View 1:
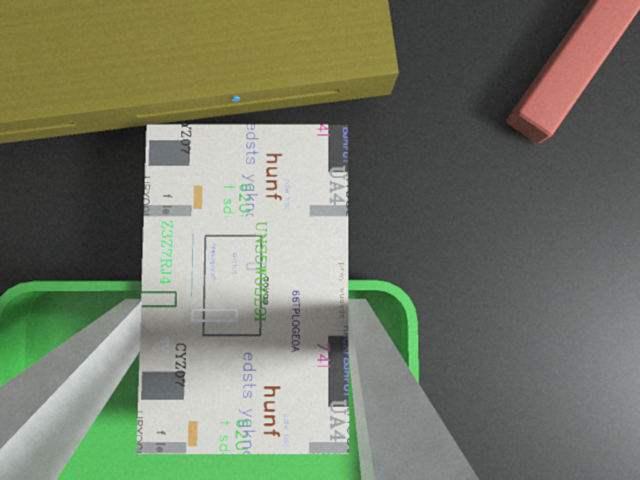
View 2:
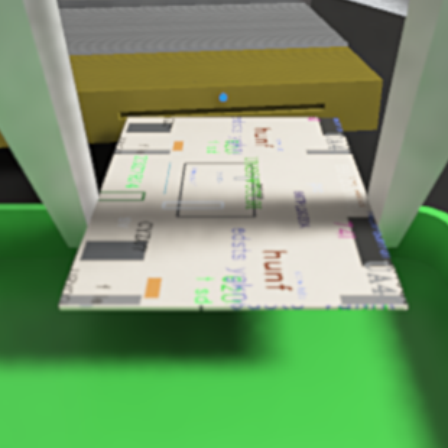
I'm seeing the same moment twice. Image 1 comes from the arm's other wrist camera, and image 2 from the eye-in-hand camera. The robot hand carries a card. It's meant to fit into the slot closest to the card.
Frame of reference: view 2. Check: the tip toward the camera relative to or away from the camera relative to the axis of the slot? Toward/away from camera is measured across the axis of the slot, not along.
Away
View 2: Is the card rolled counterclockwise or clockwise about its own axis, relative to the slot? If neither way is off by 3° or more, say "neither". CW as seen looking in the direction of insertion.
neither
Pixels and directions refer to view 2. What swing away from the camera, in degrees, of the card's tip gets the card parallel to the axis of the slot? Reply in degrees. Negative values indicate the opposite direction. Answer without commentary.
-2
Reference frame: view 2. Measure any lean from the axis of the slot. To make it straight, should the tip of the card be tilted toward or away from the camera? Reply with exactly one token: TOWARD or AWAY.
TOWARD
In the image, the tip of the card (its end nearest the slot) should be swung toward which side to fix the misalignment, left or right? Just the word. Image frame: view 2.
left
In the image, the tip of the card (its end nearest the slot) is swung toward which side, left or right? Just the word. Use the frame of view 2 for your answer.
right
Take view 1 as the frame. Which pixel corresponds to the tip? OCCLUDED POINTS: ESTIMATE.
[247, 124]
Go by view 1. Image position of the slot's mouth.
[238, 103]
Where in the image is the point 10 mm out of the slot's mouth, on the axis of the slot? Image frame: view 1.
[242, 139]
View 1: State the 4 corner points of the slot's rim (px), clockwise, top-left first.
[141, 114], [333, 90], [333, 92], [143, 116]
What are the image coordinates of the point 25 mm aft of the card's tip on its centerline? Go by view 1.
[246, 216]
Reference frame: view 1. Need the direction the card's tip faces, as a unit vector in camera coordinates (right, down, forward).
[0.00, -1.00, 0.08]
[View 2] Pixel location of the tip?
[232, 118]
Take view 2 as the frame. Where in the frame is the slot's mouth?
[223, 111]
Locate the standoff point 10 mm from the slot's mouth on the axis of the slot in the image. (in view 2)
[227, 124]
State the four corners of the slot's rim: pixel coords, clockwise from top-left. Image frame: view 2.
[123, 113], [319, 105], [319, 109], [124, 117]
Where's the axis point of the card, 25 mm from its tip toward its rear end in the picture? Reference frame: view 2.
[232, 156]
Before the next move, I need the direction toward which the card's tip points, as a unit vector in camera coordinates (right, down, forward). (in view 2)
[0.00, -0.54, 0.84]
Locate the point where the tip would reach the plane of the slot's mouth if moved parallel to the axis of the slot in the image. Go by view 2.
[230, 111]
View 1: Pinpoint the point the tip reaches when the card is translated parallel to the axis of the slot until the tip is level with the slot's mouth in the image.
[244, 102]
